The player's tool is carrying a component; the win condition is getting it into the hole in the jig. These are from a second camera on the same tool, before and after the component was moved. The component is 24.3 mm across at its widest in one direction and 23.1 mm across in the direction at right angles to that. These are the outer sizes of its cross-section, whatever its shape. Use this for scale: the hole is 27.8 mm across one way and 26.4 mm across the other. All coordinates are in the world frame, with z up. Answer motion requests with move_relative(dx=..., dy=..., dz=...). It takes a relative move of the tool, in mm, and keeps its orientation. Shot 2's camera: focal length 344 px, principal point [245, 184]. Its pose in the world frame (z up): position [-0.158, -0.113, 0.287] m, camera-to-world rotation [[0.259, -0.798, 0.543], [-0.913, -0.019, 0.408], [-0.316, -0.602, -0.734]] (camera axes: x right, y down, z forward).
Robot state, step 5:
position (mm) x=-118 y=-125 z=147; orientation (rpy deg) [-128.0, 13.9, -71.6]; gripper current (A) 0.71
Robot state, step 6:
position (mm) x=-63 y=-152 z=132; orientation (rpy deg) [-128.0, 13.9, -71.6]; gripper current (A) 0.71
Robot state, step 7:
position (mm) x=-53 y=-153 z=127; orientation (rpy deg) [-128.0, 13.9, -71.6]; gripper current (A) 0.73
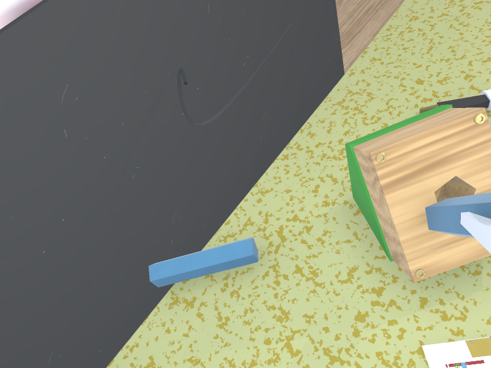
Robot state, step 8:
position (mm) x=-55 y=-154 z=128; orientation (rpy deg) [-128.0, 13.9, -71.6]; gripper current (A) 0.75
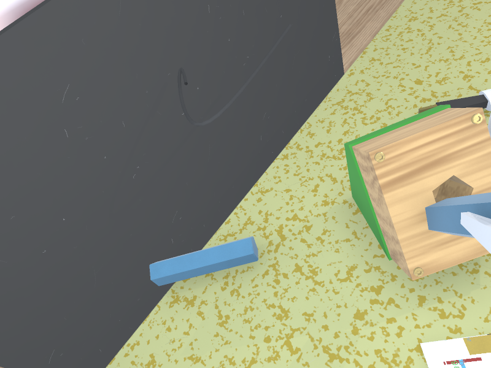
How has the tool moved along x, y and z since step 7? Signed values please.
x=-2 y=-1 z=1

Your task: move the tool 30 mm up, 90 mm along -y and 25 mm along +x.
move_relative(dx=25, dy=-90, dz=30)
